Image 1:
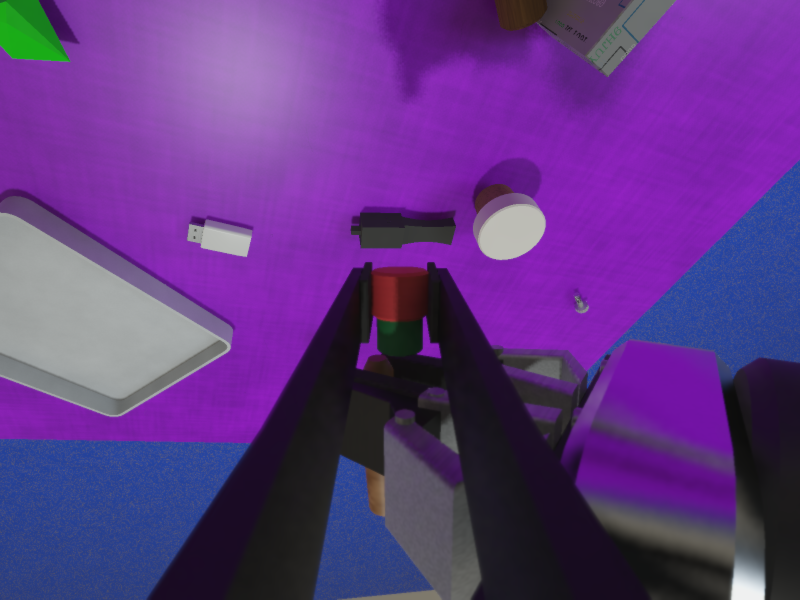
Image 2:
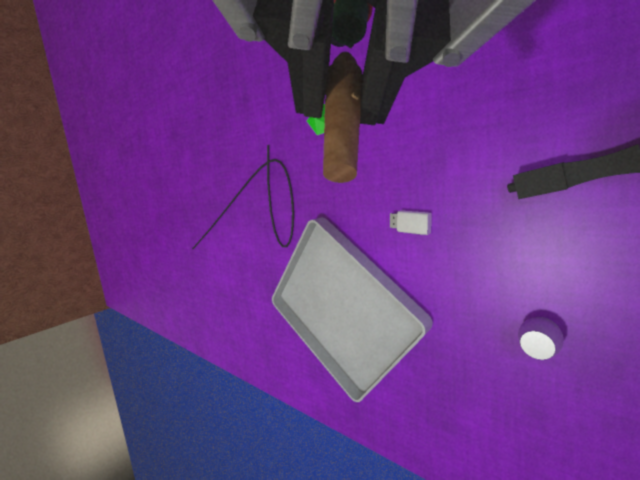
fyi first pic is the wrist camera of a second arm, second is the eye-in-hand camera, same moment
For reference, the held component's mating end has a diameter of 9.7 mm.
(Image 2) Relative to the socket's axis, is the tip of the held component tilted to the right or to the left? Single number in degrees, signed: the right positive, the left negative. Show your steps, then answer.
Tip at [345, 57]
50 mm back along its center line: [340, 164]
If it were straight, that would be at [330, 164]
The difference has a component of 9.4 px to the right
At about 3.0 px/mm, that's 9.4 / 3.0 = 3.1 mm
Its rear end leans asin(3.1 / 50) = 4° that way, so its tip points to the left
Final answer: -4
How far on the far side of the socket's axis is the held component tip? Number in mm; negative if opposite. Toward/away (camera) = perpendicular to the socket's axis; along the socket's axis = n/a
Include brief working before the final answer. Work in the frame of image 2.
Image 2: tip at [345, 57], socket at [348, 29]
Image 1: tip at [377, 357], socket at [399, 349]
Let g be the gap along the axis, d the offset away from image 2's camera, and s the offset to the right in image 2
s ≈ 0.3 mm
In image 2 it looks 9.6 mm out along the axis: 0.58 g + 0.82 d = 9.6
In image 1 it looks 2.7 mm out along the axis: 0.95 g - 0.17 d - 0.27 s = 2.7
Solving: g = 4.5 mm, d = 8.6 mm
Final answer: 8.6
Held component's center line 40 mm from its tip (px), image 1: [383, 469]
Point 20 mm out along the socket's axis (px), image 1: [400, 411]
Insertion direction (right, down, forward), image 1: [-0.01, -0.98, -0.19]
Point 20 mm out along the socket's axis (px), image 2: [342, 67]
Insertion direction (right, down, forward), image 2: [0.12, -0.91, 0.39]
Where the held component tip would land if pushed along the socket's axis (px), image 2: [346, 50]
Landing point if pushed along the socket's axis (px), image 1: [376, 344]
